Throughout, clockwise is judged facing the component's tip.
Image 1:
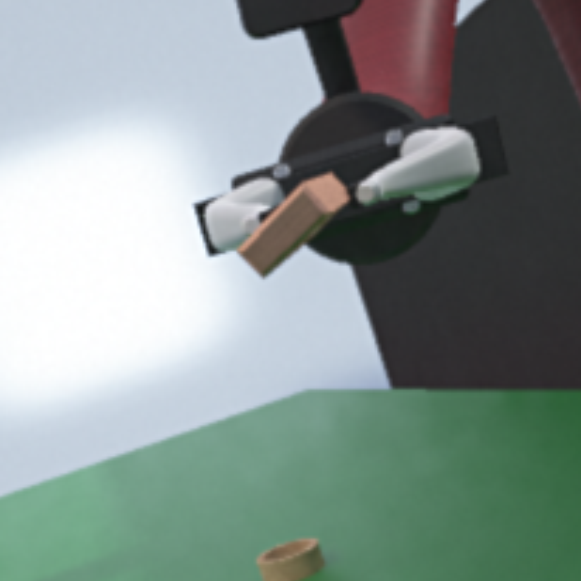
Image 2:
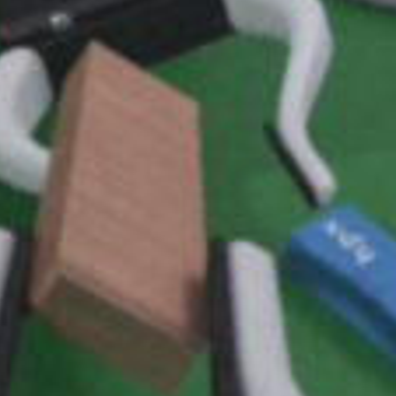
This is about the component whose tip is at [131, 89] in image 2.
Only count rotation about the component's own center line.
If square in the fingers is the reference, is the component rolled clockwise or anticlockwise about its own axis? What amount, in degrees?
Anticlockwise, 29°
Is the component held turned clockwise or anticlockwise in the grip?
Anticlockwise
